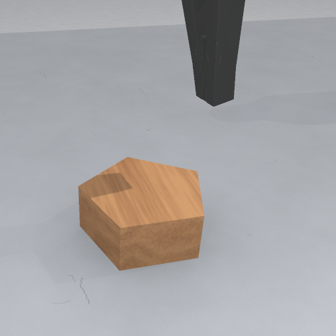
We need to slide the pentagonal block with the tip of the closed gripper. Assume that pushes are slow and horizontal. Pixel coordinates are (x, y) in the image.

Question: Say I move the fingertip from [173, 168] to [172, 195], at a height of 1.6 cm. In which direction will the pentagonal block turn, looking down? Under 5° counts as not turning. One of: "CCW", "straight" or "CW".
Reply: CW

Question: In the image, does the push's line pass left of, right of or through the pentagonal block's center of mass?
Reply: Right of it

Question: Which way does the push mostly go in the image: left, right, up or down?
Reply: down
